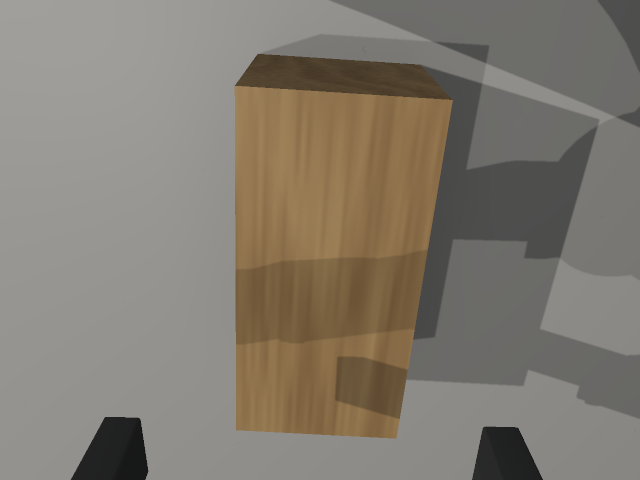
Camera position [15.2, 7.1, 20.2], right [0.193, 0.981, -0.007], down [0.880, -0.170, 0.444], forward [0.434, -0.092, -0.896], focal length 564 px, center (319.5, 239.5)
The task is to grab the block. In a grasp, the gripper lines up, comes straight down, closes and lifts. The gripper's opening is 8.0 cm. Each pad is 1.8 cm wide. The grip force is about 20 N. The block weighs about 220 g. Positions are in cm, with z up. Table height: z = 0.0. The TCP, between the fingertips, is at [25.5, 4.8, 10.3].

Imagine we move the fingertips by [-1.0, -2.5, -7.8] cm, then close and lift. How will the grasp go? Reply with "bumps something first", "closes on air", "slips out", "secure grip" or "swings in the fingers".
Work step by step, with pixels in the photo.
Open fingertips: [131, 270] and [353, 276]
Their height above the table: 2.5 cm
Way in: a finger hits the block at [361, 300].
Answer: bumps something first

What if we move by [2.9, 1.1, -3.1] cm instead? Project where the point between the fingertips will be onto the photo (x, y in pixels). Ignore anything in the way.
[368, 434]

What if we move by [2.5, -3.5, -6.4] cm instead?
[236, 376]
